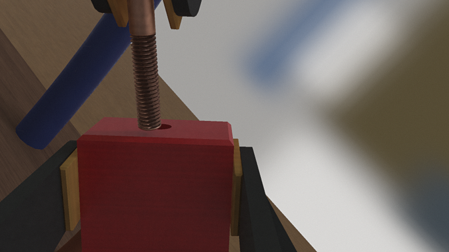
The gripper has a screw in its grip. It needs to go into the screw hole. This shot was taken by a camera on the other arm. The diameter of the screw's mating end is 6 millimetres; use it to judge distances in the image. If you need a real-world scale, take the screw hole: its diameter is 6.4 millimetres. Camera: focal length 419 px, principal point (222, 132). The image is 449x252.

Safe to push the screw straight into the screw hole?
No. Swing the screw's rear end 4 deg right and 12 deg farther from the camera, pivoting on its tip. Move the screw 3 mm right and 8 mm farther from the camera. Then guide it straight in.
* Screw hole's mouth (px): (159, 126)
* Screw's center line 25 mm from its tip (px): (142, 25)
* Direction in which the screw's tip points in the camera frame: [-0.01, 0.89, 0.45]
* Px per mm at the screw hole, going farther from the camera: 0.9
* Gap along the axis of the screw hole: 2 mm
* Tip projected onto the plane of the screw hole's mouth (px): (149, 133)
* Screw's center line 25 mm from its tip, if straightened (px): (149, 22)
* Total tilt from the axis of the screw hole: 12 deg
